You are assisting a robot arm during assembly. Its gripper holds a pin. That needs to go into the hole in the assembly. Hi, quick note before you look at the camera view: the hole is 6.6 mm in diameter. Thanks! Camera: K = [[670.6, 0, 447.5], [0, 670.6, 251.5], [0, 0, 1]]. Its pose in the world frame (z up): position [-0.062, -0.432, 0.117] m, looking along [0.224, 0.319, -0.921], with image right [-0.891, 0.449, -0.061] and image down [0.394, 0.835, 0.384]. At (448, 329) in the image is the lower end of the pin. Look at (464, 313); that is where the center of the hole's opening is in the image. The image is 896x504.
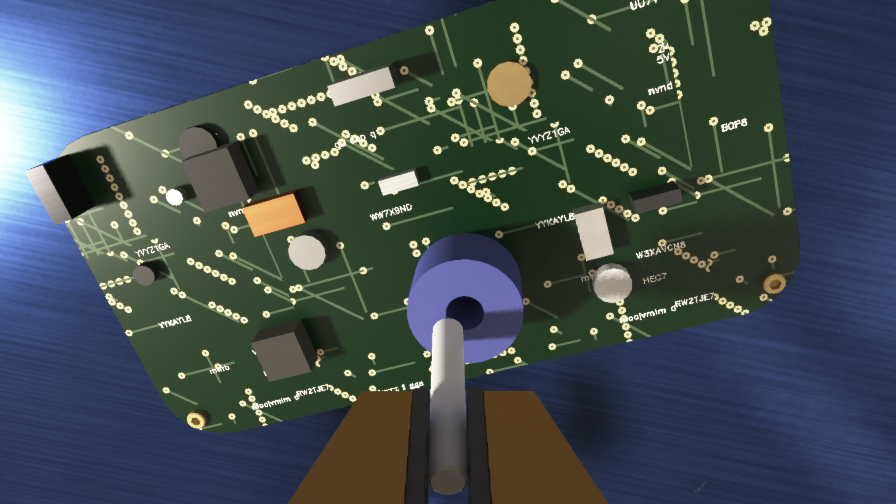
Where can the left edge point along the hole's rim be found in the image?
(445, 311)
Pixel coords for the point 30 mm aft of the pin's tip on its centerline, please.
(448, 455)
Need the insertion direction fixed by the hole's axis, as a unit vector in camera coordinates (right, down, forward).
[0.06, -0.38, 0.92]
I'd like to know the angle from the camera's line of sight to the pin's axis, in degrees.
33.9°
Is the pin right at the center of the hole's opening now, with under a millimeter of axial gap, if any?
Yes
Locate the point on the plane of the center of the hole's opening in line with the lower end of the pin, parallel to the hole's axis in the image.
(448, 328)
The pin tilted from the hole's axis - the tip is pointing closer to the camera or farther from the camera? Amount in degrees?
Closer, 4.3°
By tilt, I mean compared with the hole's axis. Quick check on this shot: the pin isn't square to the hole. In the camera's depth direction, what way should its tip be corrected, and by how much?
Away from the camera, 4.3°
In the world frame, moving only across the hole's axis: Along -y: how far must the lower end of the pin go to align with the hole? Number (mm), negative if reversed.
1.5
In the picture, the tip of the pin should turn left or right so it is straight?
right
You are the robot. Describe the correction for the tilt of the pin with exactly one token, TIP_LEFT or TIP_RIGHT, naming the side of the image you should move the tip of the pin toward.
TIP_RIGHT
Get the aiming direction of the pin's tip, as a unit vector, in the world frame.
[0.02, -0.10, -0.99]
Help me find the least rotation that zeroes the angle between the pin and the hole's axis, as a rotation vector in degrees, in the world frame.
[6, 1, 0]
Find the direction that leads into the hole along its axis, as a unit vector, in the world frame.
[0.00, 0.00, -1.00]
